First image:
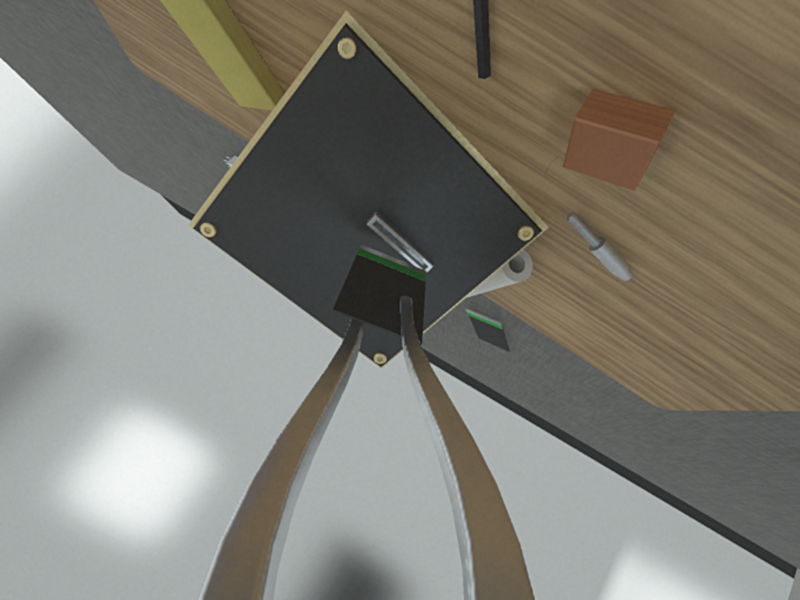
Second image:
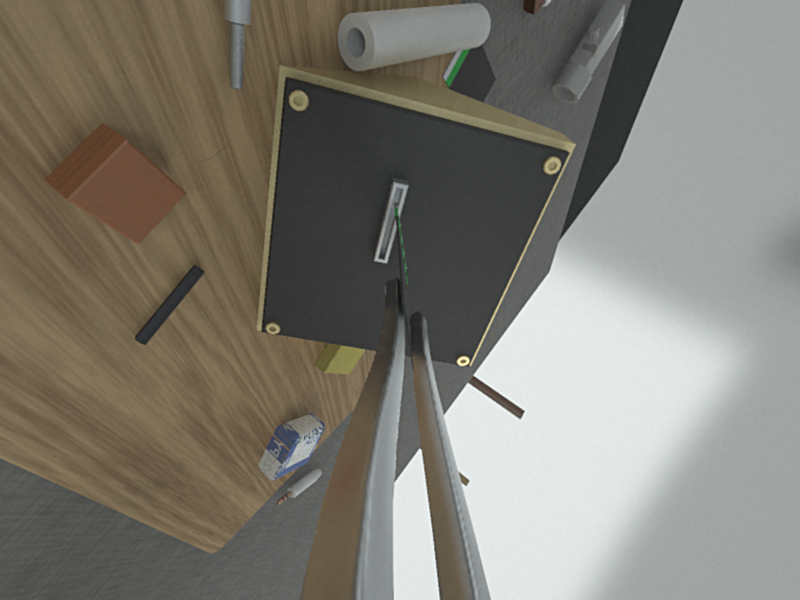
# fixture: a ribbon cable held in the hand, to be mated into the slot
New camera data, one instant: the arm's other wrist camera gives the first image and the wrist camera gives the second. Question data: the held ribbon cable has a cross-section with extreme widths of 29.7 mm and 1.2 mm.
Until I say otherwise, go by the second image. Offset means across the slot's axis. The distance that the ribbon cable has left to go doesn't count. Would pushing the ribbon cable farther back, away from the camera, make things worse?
Yes
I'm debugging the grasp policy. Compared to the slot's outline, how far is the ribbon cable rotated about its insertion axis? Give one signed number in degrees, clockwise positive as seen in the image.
-21.6°
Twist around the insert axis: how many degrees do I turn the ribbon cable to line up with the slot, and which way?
21.6°, clockwise
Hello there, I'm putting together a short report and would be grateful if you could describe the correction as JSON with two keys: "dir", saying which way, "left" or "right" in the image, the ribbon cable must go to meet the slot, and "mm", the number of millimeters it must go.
{"dir": "left", "mm": 3.7}
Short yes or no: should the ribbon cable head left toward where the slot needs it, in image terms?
Yes
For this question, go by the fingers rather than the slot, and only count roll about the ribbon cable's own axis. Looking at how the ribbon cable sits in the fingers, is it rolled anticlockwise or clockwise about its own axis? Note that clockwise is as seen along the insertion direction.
Clockwise
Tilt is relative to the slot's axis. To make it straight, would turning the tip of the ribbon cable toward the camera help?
No
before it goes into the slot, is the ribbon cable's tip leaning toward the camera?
yes
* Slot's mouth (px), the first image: [401, 246]
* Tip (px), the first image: [393, 258]
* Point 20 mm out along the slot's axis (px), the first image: [400, 266]
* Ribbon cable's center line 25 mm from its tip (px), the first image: [387, 285]
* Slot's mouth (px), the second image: [390, 225]
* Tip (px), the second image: [400, 237]
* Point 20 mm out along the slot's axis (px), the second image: [391, 250]
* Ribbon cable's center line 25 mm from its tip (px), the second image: [403, 276]
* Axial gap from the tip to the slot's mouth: 7.4 mm
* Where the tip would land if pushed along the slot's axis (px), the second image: [399, 228]
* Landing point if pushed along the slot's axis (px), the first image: [393, 251]
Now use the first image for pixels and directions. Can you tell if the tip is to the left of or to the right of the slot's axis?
Left
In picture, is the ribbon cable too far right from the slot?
No
